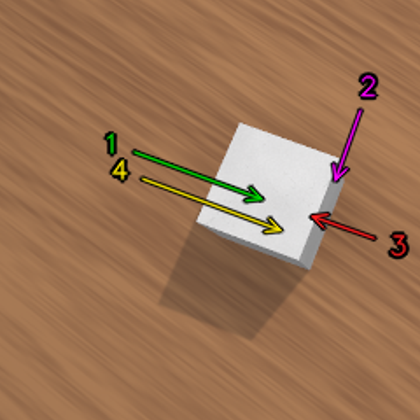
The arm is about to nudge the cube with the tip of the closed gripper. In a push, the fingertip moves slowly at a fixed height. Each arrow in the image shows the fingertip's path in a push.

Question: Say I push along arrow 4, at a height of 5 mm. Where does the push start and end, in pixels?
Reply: From [142, 178] to [280, 230]

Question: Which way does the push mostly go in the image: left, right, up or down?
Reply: right

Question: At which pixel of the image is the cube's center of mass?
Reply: [276, 200]

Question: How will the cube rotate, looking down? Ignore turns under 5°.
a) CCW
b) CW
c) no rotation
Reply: a
